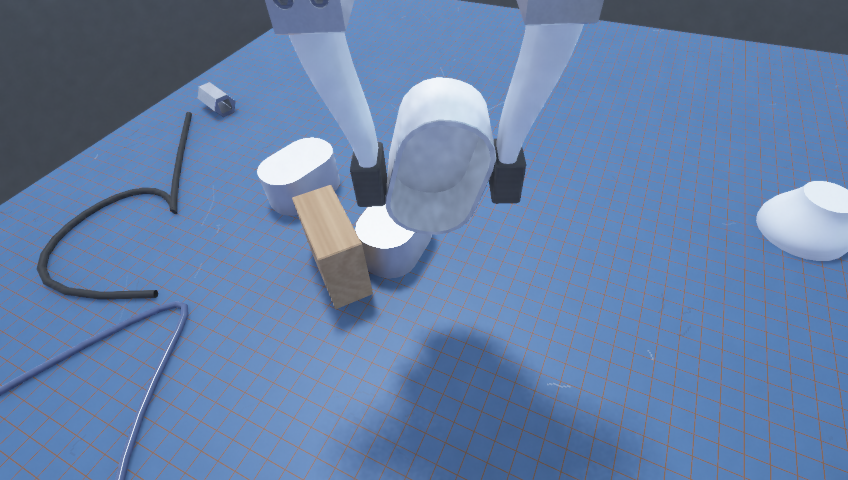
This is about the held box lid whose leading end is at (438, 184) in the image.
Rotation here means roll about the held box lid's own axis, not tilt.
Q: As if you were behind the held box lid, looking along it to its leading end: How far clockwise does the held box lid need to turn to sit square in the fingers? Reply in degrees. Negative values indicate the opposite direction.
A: 15.9
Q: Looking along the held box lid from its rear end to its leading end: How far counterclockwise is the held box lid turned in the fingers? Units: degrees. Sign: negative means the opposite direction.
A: 15.9
